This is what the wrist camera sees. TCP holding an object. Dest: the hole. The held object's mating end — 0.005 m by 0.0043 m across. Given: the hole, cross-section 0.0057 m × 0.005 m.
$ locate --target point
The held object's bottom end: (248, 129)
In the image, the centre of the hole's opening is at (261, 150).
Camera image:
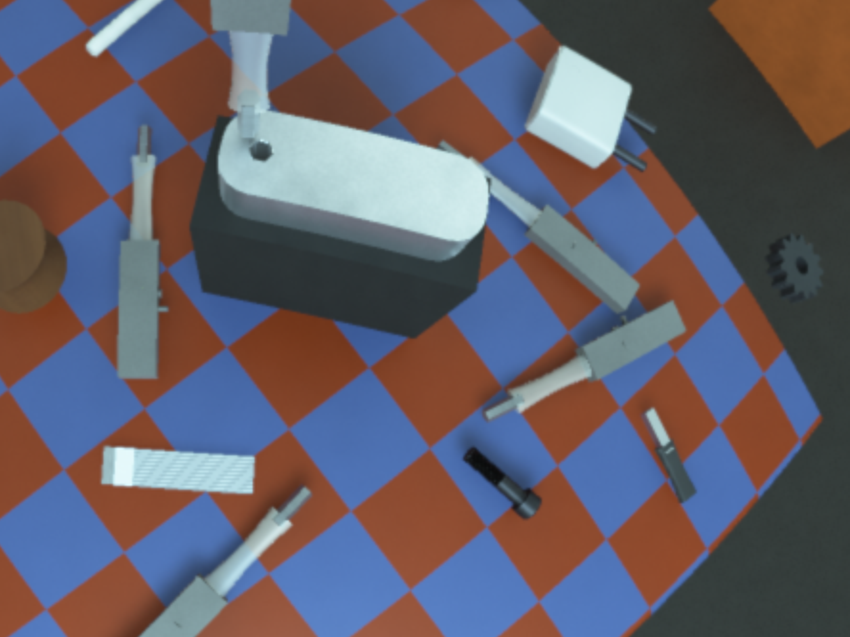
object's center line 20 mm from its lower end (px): (249, 85)
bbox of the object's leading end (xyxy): [237, 121, 258, 138]
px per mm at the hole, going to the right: 4.4
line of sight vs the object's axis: 27.4°
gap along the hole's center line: 2.4 mm
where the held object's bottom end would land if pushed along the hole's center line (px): (247, 134)
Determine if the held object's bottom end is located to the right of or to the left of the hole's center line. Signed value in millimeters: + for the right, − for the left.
-3.2
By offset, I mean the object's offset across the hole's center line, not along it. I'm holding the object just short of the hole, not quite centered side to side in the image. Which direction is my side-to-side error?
Leftward.
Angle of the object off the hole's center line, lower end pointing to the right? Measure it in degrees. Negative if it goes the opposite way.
0.0
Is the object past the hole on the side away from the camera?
Yes
